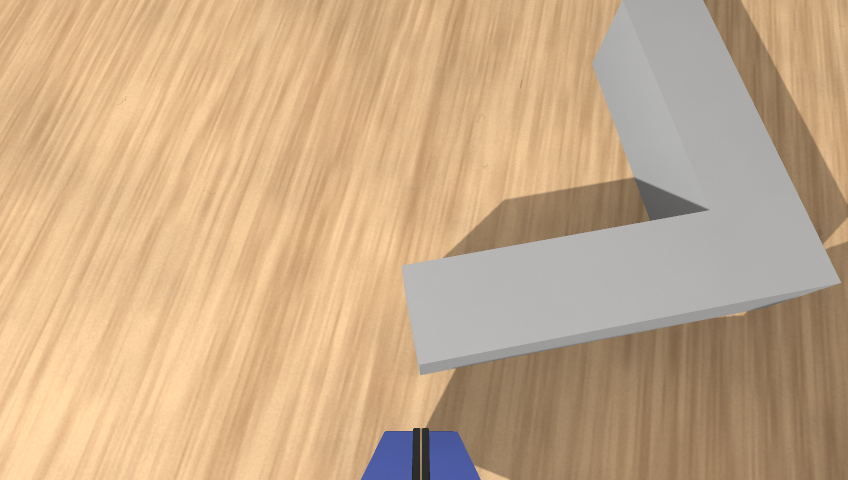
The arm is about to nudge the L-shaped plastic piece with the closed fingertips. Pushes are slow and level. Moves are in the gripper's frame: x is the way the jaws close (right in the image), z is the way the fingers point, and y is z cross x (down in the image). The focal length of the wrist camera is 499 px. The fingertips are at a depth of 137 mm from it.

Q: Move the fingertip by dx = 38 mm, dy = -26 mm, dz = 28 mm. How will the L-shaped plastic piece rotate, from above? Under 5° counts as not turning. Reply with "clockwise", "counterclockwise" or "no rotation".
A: clockwise

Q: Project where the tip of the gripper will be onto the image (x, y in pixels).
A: (546, 310)

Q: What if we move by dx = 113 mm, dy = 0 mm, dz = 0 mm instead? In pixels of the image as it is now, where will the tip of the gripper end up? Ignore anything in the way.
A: (830, 447)
